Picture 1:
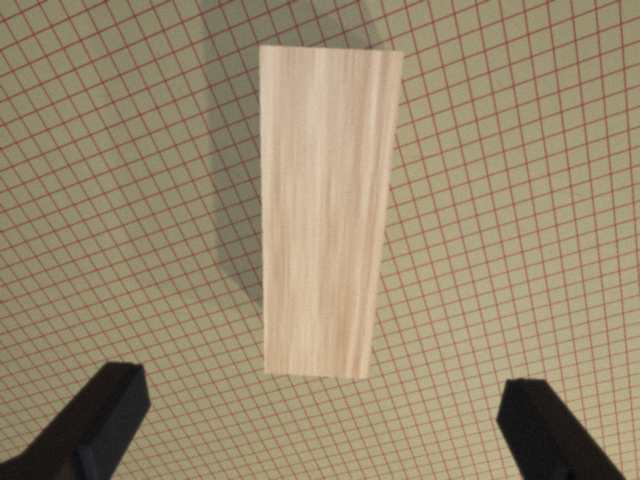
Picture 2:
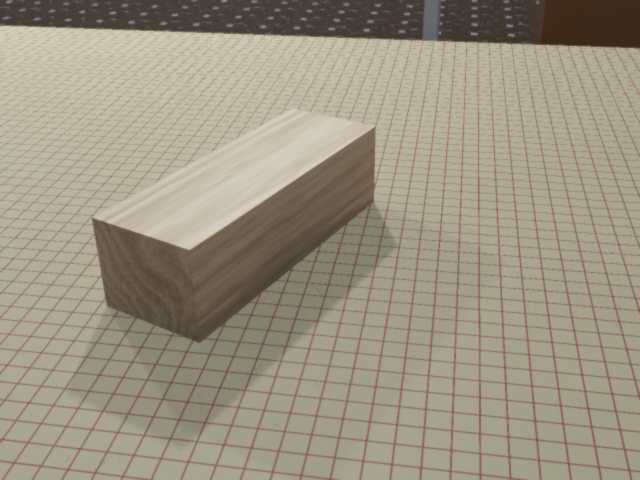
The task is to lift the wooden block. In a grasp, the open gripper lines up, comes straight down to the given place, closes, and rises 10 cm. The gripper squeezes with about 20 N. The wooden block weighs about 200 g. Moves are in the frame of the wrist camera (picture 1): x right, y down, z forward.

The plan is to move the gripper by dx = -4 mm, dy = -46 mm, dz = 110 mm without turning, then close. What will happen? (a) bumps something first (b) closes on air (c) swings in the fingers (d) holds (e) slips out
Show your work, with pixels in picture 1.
Open fingertips: (238, 209) and (389, 214)
Their height above the table: 16 mm
Way in: clear.
The fingers overlap it by 28 mm from their tips.
Width at the pads: 51 mm
Once gripped, the pads press on it head-on.
Weight: about 200 g
Center of mass: (323, 222), 3 mm horizontally from the middle of where it's gripped
The pads can hold that.
Answer: d
